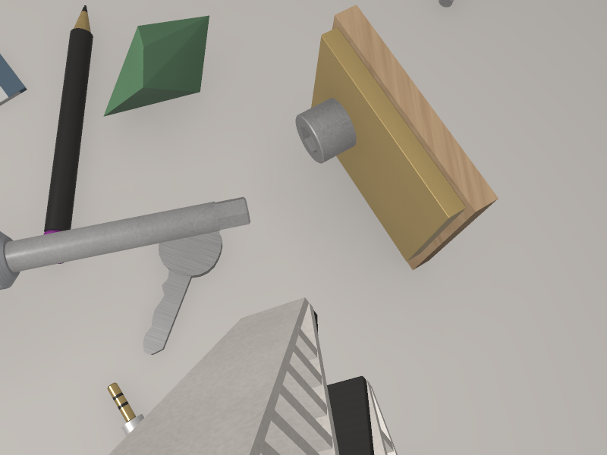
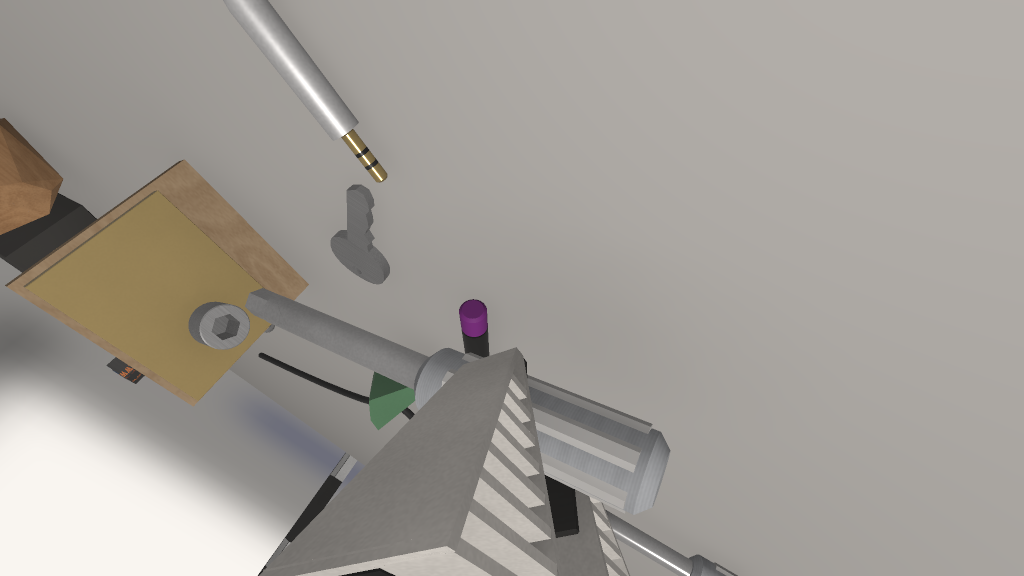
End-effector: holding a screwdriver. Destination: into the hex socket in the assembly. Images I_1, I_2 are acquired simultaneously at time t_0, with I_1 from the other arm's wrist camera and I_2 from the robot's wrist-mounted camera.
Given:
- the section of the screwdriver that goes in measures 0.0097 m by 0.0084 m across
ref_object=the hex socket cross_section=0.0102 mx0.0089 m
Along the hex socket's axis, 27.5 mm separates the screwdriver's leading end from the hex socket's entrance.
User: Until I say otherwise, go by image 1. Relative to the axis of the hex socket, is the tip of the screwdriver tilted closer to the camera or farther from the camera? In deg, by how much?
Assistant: 6 degrees closer
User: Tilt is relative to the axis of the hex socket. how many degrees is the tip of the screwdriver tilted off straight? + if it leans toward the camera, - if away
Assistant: +6°
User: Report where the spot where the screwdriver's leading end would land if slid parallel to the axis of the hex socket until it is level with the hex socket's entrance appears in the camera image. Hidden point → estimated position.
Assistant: x=319, y=171
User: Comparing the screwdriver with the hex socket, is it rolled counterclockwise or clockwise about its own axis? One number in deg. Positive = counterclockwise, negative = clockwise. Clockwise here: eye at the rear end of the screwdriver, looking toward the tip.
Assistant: +2
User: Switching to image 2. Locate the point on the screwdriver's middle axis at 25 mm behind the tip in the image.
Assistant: x=307, y=322
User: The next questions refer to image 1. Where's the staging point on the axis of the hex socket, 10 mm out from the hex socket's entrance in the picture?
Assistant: x=281, y=153
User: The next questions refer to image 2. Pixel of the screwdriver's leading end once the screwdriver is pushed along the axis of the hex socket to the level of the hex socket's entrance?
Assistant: x=226, y=295
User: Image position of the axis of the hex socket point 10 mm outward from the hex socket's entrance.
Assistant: x=236, y=330
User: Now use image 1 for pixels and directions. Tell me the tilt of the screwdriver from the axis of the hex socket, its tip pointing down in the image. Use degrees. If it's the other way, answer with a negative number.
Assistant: +17
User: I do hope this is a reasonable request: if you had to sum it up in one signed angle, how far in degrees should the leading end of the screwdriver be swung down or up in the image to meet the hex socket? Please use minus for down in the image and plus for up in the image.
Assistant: +17°
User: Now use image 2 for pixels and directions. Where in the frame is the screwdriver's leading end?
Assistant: x=257, y=300
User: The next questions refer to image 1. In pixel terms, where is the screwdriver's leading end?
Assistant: x=247, y=210
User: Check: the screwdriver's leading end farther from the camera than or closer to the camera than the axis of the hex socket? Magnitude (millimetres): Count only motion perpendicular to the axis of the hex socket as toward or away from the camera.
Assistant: 5.3 mm farther
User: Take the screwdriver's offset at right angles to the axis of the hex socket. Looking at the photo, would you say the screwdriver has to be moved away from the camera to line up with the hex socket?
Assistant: No
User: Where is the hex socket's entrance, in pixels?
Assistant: x=308, y=139
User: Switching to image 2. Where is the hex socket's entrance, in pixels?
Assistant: x=226, y=327
